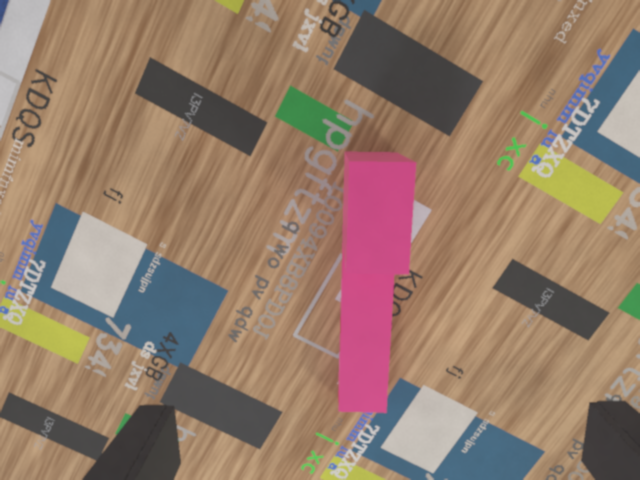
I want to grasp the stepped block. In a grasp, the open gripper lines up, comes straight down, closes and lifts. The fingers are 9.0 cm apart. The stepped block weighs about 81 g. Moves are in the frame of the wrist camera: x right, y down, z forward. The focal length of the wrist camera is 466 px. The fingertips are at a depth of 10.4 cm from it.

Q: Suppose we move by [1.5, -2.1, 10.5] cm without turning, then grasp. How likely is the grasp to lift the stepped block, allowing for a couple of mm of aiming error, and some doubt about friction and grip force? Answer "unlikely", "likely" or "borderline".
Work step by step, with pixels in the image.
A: Open fingertips: [282, 289] and [483, 286]
Their height above the table: 3.4 cm
Way in: clear.
Between the pads: nothing. They close 0.5 cm to the side of it.
Answer: unlikely
